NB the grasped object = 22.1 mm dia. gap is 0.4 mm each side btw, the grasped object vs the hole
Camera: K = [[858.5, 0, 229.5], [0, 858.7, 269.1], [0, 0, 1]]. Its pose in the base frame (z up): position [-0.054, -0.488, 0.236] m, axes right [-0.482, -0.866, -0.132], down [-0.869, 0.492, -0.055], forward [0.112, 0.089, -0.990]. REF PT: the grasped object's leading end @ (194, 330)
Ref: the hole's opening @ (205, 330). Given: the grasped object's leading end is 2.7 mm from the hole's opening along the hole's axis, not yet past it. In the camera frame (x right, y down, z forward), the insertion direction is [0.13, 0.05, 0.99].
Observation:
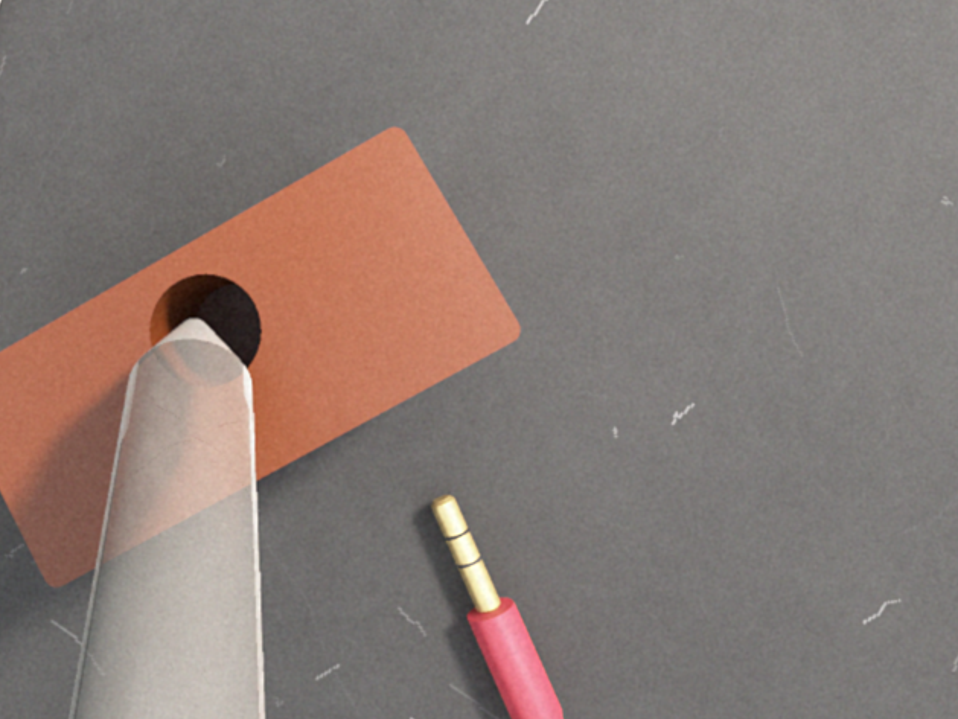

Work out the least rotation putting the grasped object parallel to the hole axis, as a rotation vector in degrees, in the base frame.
[9, 31, 0]
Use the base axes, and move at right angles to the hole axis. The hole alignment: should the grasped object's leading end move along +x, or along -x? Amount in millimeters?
-x, 0.9 mm
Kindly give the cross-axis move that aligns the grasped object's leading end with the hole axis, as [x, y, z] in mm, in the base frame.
[-0.9, -1.5, 0.0]
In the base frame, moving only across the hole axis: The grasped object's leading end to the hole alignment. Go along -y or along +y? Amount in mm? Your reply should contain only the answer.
-y, 1.5 mm
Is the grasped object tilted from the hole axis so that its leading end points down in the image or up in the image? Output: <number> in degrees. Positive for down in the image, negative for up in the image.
-32
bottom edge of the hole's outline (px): (205, 387)
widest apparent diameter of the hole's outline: 114 px
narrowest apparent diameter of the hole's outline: 111 px
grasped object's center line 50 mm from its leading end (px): (181, 515)
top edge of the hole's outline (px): (205, 273)
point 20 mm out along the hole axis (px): (186, 332)
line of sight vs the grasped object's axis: 33°
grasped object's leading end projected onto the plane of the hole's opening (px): (196, 330)
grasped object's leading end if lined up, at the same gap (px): (202, 330)
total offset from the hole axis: 1.8 mm
